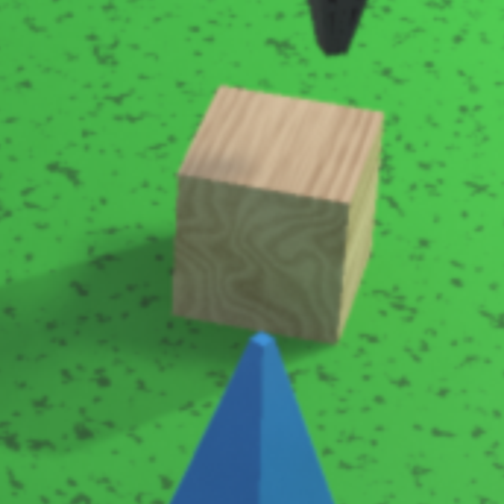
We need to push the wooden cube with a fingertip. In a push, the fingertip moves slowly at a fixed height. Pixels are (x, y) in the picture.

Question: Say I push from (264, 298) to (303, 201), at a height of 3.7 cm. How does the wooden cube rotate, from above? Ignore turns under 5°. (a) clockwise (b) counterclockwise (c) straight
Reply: b
